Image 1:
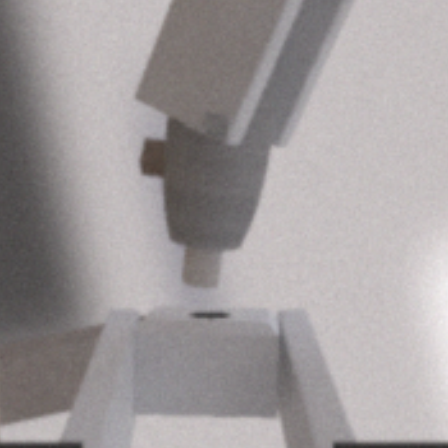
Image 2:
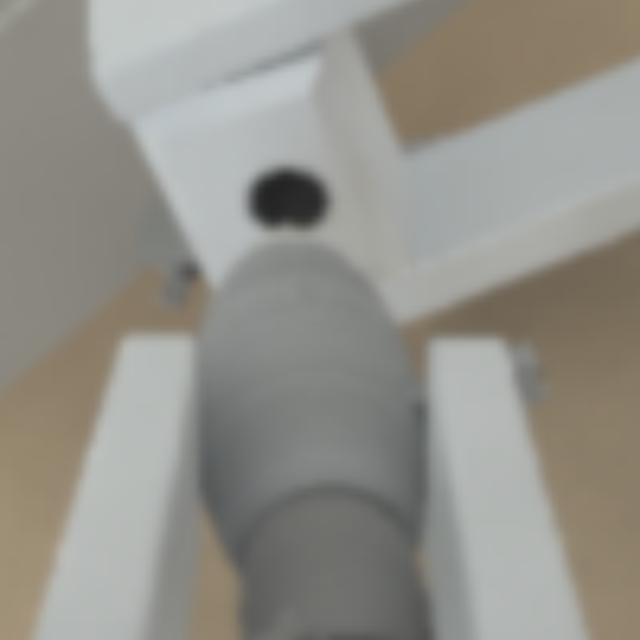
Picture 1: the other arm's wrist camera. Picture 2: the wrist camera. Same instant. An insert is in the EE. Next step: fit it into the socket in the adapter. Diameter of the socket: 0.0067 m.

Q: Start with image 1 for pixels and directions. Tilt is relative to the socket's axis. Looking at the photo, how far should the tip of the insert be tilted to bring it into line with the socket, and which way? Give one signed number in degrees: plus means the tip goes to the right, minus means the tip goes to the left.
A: 7°
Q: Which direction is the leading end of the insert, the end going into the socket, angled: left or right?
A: left
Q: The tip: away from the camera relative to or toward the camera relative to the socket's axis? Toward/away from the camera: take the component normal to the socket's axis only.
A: away
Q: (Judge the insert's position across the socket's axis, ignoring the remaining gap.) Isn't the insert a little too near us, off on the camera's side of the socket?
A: No
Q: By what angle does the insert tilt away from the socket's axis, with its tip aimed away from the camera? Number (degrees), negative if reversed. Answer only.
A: 8
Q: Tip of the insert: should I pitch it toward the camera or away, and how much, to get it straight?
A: Toward, 8°
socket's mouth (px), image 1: [210, 315]
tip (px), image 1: [199, 282]
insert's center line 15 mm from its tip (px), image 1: [210, 197]
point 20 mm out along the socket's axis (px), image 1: [211, 197]
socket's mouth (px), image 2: [288, 201]
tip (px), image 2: [285, 260]
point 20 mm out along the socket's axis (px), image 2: [284, 357]
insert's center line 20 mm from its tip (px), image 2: [302, 388]
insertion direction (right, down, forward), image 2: [0.01, -0.67, 0.74]
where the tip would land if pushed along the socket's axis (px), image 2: [286, 220]
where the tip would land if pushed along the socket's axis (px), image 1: [199, 314]
